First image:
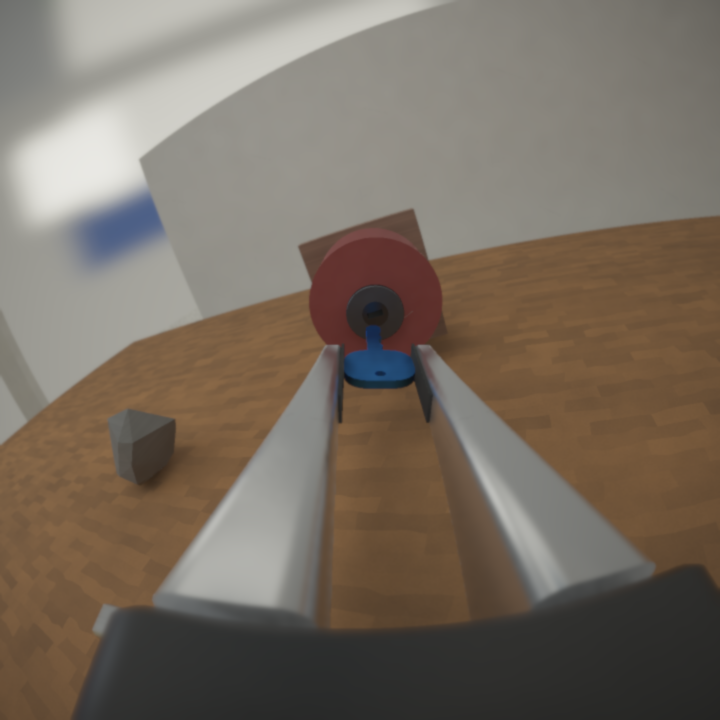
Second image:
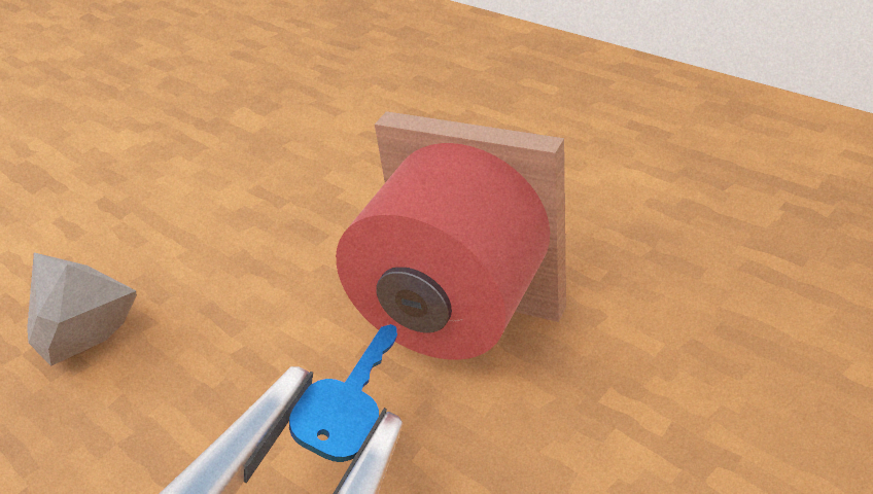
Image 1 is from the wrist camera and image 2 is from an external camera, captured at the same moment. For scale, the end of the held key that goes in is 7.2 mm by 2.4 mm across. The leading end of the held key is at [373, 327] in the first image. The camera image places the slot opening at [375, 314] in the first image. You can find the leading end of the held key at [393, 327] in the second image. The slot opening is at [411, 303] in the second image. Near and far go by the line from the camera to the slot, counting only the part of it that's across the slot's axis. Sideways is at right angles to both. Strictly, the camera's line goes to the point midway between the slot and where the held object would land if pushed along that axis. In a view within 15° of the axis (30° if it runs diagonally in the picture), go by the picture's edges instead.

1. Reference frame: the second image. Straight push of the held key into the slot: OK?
No. Twist the held key 18 deg counterclockwise, as seen from its back end. Move the held key 0.6 mm right and 3.3 mm toward the camera. Then push it straight in.
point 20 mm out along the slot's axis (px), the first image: [376, 328]
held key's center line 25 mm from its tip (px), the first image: [376, 348]
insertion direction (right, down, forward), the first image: [0.02, -0.43, 0.90]
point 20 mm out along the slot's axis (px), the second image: [385, 341]
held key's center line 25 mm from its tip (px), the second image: [360, 378]
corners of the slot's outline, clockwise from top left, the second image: [401, 298], [420, 302], [421, 309], [402, 304]
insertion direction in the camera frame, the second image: [0.42, -0.61, 0.67]
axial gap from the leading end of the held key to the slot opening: 11.0 mm
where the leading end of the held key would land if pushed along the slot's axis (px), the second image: [407, 307]
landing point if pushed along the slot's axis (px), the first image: [372, 320]
